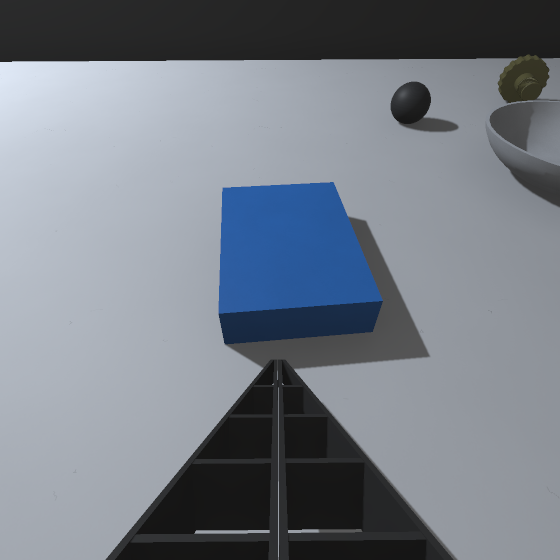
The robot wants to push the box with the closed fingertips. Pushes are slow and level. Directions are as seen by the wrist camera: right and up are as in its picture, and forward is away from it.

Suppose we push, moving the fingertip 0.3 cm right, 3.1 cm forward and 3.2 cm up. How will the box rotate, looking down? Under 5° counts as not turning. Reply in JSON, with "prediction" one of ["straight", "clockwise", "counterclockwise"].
{"prediction": "straight"}

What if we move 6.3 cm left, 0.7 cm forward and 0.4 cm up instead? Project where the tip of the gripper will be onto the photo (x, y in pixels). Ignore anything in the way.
(137, 356)

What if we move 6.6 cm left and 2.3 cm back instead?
(96, 386)
